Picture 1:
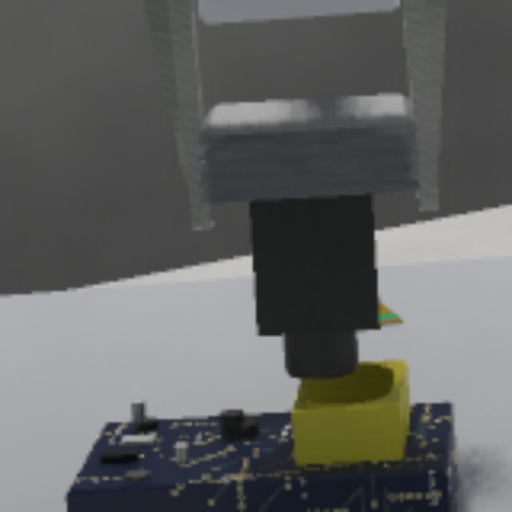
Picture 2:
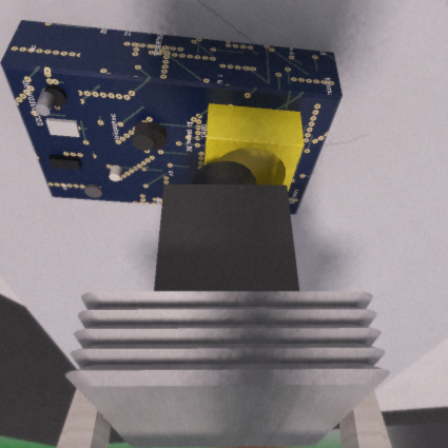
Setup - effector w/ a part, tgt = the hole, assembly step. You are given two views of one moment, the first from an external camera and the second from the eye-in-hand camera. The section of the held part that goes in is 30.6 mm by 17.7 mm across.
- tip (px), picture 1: [322, 364]
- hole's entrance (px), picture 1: [350, 384]
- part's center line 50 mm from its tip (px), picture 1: [310, 159]
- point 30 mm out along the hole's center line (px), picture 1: [340, 262]
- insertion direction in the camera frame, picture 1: [0.08, 0.99, 0.08]
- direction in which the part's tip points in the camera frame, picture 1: [0.06, 1.00, 0.05]
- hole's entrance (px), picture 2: [245, 189]
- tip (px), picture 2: [223, 197]
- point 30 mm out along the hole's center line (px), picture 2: [246, 278]
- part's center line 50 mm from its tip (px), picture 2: [225, 370]
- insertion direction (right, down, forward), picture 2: [0.01, -0.84, 0.54]
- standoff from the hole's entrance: 5 mm
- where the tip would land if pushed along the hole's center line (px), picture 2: [224, 184]
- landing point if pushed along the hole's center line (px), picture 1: [324, 384]
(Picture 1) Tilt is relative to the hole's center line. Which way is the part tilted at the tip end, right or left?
Left
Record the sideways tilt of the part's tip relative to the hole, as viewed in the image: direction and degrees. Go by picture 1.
Left, 2°
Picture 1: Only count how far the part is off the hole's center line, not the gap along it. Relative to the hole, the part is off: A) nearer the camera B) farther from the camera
B
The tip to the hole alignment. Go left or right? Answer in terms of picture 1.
right
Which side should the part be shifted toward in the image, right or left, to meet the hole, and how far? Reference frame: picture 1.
Right, 6 mm
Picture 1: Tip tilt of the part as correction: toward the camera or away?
As correction, the tip should be tilted 2° away from the camera.
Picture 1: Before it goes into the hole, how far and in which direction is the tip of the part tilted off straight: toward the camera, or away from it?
2° toward the camera
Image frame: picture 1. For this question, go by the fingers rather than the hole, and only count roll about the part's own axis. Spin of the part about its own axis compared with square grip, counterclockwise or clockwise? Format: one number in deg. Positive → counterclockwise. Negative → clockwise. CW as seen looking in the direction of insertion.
-1
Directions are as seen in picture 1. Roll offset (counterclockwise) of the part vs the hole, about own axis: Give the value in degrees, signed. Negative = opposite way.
4
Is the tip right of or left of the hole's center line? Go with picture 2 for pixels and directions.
left
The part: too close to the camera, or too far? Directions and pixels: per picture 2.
Too close
